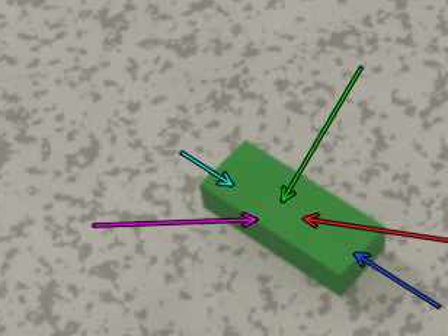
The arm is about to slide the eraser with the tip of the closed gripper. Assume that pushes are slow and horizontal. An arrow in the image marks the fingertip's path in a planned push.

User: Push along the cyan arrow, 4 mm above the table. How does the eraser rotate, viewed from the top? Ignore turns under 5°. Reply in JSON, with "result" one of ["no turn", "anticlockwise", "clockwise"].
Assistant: {"result": "no turn"}
